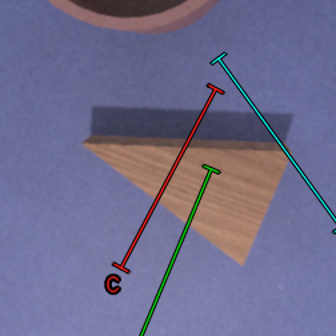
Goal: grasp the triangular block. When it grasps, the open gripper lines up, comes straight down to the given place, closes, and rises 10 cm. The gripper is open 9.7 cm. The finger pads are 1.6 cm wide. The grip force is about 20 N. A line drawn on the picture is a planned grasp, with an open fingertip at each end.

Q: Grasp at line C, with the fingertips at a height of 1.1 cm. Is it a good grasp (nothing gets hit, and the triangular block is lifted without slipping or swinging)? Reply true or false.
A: true
